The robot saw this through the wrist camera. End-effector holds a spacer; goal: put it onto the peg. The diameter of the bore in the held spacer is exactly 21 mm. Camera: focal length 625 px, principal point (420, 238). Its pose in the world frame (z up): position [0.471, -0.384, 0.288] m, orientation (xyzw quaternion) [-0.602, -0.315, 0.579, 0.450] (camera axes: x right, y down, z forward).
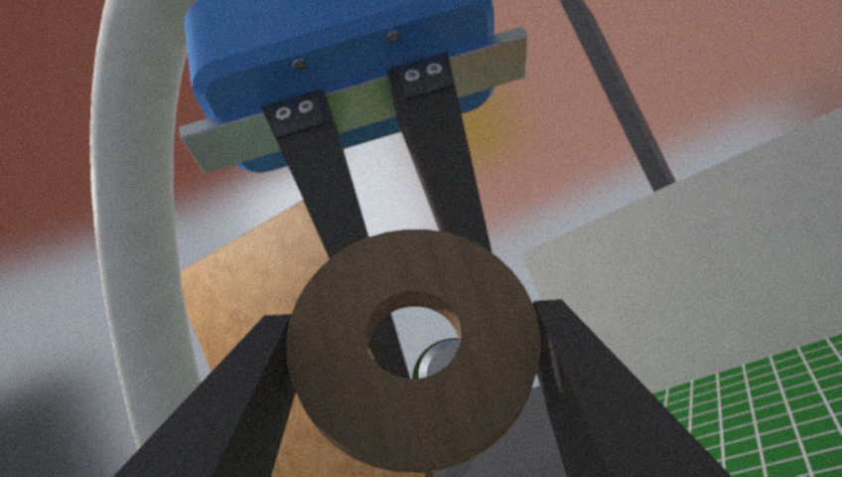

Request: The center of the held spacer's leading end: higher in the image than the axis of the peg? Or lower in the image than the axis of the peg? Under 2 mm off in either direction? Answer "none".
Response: higher
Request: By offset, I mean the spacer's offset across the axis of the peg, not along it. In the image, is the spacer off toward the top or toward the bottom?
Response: Top
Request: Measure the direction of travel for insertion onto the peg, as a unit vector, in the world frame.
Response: [-0.97, 0.10, -0.23]
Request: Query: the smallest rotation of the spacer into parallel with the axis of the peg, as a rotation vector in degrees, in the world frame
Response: [3, 13, -8]
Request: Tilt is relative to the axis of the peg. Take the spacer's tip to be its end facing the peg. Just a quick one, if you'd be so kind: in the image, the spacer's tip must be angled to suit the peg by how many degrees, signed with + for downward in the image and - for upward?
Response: -16°
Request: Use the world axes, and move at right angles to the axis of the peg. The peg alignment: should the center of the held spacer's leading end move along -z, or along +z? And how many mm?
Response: -z, 8 mm
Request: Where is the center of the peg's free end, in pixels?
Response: (453, 374)
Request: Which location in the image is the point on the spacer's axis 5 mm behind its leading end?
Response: (413, 338)
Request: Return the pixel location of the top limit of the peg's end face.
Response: (453, 346)
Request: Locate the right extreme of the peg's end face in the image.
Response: (481, 374)
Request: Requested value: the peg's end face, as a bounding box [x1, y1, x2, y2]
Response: [426, 346, 481, 402]
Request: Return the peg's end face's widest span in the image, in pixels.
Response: 56 px
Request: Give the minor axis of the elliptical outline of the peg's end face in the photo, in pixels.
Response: 54 px
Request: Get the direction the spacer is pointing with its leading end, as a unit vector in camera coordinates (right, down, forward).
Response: [0.02, 0.56, 0.83]
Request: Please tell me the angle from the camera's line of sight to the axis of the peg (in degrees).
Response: 6 degrees
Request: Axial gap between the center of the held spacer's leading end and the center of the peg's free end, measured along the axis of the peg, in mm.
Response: Hard to tell when looking along the axis: probably 9 to 26 mm. A side view would settle it.
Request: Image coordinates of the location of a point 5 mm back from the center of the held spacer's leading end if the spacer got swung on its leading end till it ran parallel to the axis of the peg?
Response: (412, 344)
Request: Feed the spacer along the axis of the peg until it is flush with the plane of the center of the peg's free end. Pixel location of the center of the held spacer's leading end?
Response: (417, 355)
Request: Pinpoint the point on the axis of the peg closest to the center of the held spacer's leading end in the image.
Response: (453, 367)
